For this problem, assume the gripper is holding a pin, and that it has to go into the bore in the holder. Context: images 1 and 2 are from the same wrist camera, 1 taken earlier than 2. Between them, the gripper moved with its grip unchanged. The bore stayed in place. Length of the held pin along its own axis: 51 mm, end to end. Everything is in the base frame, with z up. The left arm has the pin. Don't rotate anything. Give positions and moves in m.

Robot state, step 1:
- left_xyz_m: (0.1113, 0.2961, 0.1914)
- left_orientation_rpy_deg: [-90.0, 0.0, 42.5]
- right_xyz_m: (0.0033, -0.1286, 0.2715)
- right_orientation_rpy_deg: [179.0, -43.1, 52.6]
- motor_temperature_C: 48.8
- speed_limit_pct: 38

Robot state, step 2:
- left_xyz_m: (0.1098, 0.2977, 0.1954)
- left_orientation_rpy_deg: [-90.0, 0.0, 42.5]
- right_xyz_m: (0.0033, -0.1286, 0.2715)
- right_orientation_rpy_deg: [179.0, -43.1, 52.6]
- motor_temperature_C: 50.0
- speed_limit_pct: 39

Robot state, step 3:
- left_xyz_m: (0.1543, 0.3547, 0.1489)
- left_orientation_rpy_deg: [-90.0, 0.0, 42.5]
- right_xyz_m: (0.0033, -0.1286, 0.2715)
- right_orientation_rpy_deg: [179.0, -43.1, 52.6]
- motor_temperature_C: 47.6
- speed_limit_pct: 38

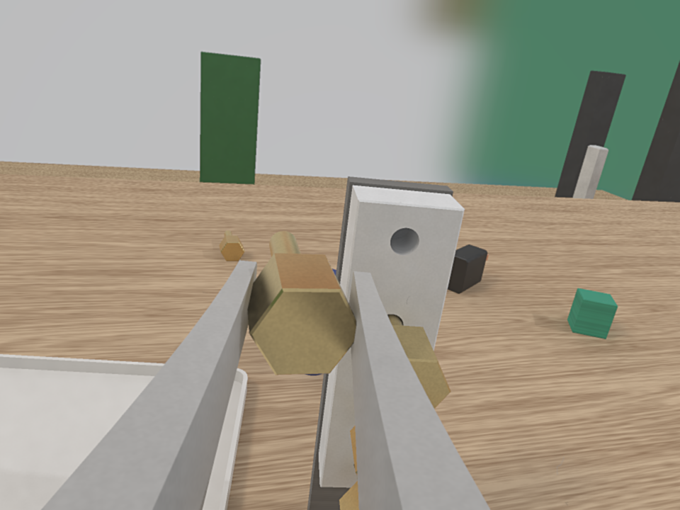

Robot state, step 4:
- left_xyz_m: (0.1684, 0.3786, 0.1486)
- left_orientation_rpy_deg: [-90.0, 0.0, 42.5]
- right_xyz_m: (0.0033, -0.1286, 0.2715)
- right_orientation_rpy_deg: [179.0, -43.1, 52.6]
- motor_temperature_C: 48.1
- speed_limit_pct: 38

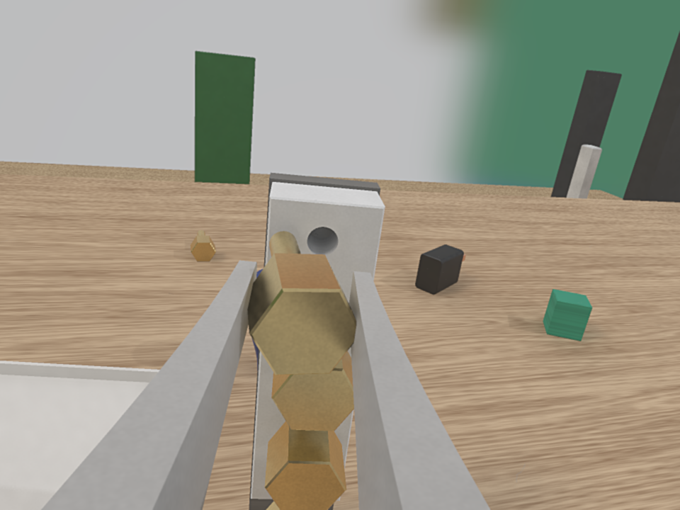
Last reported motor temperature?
48.1 C

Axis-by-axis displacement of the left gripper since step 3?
(0.0141, 0.0239, -0.0003)

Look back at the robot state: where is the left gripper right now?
(0.1684, 0.3786, 0.1486)
